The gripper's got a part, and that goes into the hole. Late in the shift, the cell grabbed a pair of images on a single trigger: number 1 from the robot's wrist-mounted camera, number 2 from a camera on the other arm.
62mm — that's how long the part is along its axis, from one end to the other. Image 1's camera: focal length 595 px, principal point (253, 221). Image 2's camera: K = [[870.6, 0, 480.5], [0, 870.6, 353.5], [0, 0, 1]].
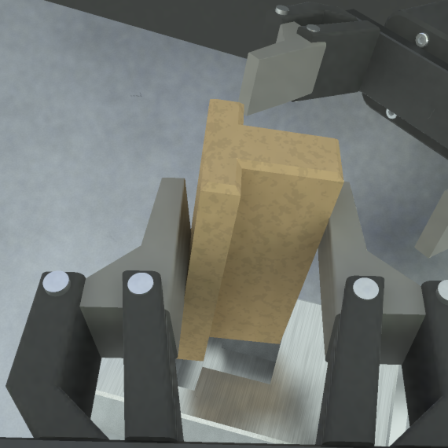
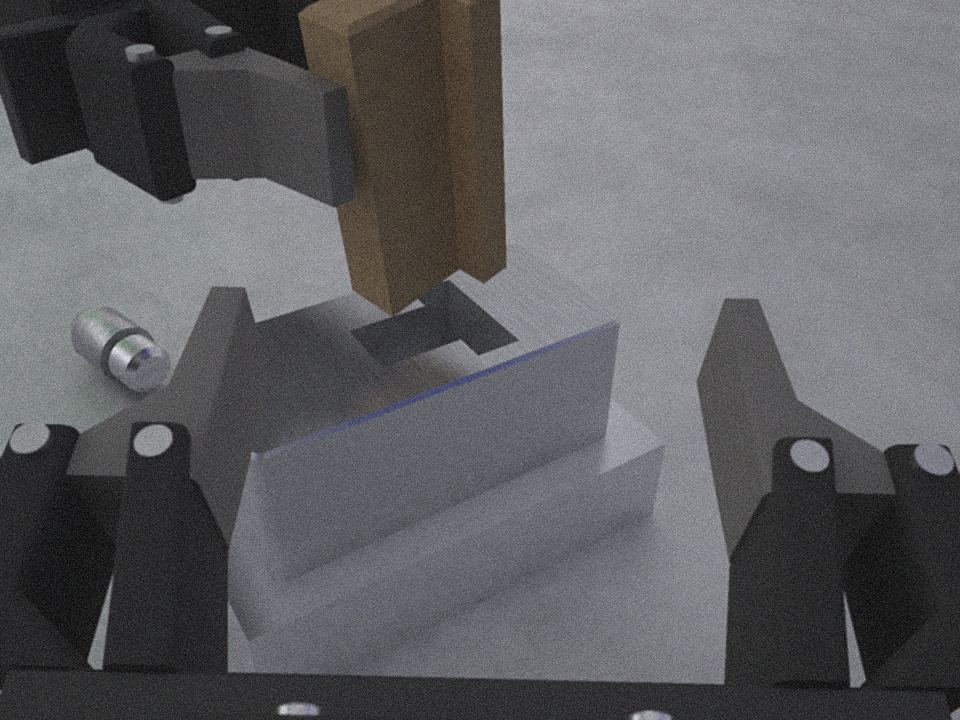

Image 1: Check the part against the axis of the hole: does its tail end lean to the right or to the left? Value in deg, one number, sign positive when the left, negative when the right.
-10
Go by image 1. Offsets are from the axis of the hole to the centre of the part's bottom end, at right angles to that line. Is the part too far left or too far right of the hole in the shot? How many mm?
Right, 1.5 mm
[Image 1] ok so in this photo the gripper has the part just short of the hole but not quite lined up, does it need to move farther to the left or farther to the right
farther to the left
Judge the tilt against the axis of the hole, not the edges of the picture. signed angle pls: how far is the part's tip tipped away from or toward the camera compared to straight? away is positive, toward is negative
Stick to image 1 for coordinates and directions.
-4°
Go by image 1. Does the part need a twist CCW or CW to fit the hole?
It needs a 14° twist CW.
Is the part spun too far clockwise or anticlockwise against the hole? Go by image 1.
anticlockwise
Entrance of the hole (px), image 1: (225, 344)
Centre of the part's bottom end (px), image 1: (229, 321)
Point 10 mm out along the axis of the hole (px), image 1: (224, 328)
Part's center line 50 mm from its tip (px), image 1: (263, 190)
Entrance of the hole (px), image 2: (425, 327)
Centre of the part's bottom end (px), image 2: (419, 275)
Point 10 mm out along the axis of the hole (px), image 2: (424, 290)
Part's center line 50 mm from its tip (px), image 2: (392, 58)
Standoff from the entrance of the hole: 14.4 mm
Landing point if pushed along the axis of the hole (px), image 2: (421, 330)
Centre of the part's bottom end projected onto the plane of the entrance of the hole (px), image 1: (230, 344)
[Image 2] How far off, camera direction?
1.0 mm too close to the camera.
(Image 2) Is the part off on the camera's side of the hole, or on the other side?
the camera's side
